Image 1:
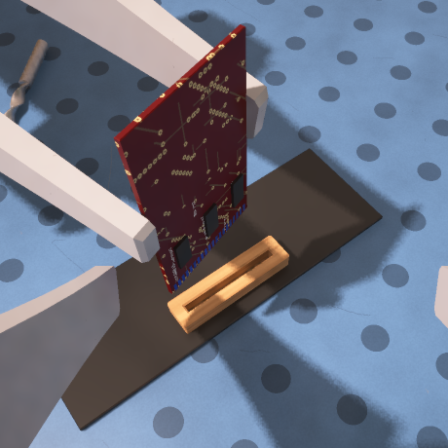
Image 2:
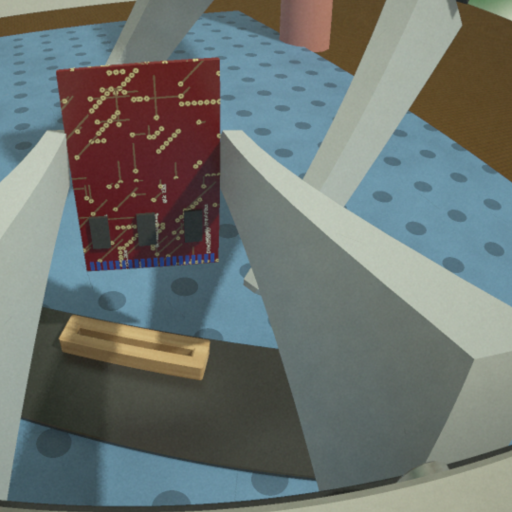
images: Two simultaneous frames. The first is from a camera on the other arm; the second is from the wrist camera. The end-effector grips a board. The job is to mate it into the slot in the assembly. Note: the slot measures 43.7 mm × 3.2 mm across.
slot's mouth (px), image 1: (229, 279)
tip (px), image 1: (210, 247)
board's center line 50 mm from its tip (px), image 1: (193, 137)
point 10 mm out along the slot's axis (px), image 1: (228, 267)
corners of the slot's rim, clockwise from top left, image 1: (184, 305), (268, 249), (273, 254), (188, 311)
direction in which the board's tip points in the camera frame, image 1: [-0.02, 0.44, 0.90]
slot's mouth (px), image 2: (133, 341)
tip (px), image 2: (152, 266)
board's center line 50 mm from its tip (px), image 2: (142, 123)
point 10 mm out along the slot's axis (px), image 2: (132, 322)
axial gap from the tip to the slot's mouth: 36.2 mm
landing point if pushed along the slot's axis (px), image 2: (155, 340)
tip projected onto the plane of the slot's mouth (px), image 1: (218, 293)

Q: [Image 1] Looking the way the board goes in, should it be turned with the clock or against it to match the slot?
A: With it

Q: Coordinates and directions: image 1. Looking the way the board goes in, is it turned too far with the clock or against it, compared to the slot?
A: Against it

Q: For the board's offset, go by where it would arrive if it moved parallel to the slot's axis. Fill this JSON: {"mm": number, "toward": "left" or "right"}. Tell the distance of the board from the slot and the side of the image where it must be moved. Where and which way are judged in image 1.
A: {"mm": 5.6, "toward": "right"}

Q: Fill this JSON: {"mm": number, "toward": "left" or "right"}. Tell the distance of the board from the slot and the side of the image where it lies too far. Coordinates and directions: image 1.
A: {"mm": 5.6, "toward": "left"}

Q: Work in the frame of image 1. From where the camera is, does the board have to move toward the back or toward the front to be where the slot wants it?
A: back

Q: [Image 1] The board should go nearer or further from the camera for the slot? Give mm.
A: Further, 5.7 mm.

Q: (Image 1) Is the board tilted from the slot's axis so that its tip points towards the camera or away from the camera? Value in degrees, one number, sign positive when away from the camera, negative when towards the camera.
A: -1

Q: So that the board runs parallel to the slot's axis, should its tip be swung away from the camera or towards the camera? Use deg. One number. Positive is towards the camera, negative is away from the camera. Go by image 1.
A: -1

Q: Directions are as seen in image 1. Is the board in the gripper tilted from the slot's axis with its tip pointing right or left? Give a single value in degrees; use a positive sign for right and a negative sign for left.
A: -1
